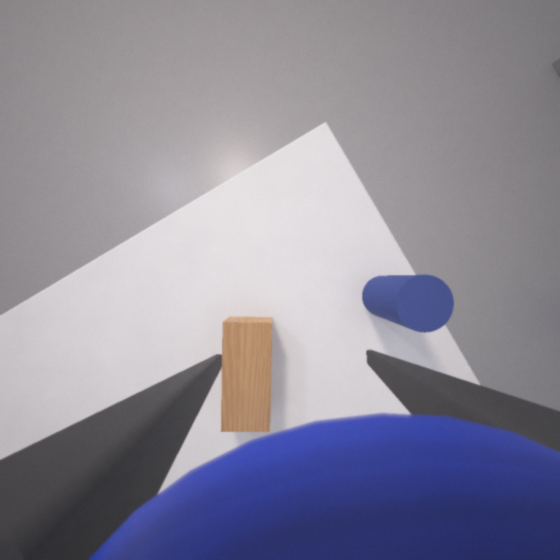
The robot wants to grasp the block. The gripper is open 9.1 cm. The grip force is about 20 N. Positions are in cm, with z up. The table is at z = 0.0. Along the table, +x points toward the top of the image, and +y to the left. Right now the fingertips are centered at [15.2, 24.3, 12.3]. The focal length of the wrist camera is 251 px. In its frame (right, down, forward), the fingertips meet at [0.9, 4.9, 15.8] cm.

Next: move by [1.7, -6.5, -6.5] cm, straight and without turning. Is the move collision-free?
No.

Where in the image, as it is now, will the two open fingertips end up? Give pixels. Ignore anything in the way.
[311, 316] and [412, 314]

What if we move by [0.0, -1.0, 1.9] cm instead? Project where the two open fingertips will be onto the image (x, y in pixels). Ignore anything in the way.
[232, 371] and [396, 367]

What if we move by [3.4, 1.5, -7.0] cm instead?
[221, 297] and [322, 295]

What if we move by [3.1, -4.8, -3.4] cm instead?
[293, 305] and [411, 302]

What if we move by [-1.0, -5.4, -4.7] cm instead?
[300, 352] and [411, 349]
